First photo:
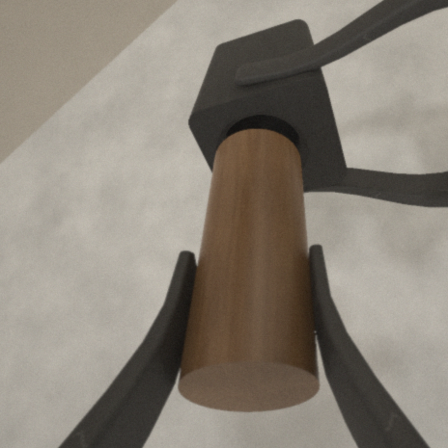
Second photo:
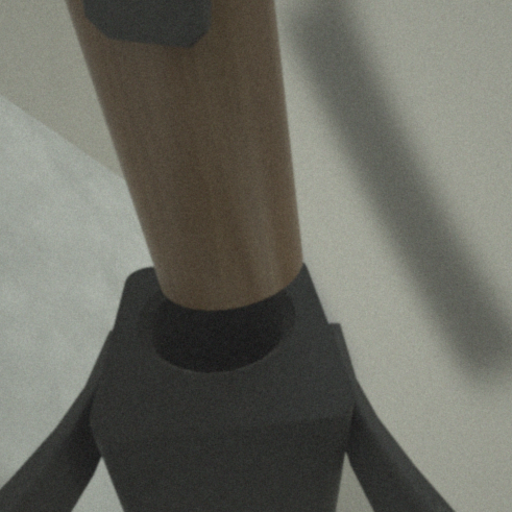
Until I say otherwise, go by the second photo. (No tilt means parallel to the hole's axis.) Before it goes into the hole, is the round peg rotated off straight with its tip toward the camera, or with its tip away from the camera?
It's rotated with its tip toward the camera.

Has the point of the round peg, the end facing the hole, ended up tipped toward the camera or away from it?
Toward the camera

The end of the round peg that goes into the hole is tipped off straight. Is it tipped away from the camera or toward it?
toward

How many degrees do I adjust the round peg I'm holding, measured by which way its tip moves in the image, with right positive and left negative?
-7°

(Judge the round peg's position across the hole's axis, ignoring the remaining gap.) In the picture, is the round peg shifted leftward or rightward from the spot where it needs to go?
It's shifted rightward.

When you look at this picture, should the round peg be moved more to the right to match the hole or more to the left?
left

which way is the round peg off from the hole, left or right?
right
